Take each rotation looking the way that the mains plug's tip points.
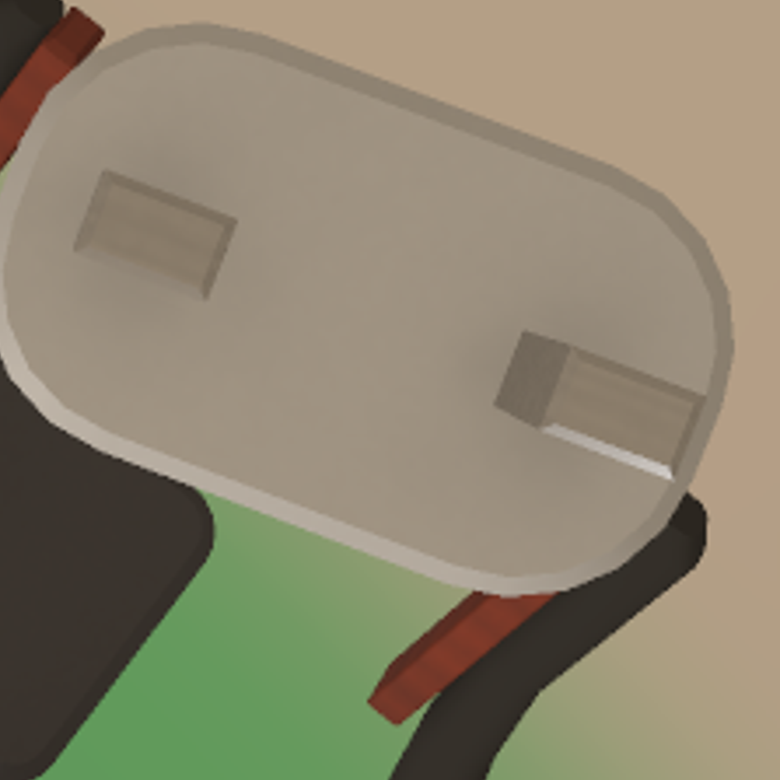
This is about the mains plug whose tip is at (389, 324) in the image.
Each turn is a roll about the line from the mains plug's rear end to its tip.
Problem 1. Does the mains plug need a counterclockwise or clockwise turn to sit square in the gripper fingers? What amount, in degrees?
counterclockwise, 18°
